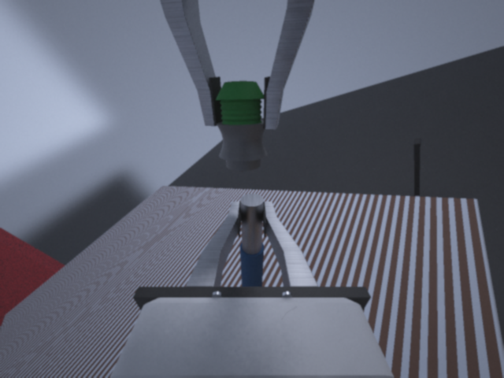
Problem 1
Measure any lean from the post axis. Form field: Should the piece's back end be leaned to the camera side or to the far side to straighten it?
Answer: The back end should be leaned 5.1° to the camera side.
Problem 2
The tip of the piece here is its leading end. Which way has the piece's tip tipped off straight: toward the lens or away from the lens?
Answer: Toward the lens, by 5.1°.
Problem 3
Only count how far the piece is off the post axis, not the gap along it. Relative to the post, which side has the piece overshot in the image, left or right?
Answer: Left
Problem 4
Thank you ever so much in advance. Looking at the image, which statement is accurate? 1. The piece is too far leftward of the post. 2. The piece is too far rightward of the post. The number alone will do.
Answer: 1
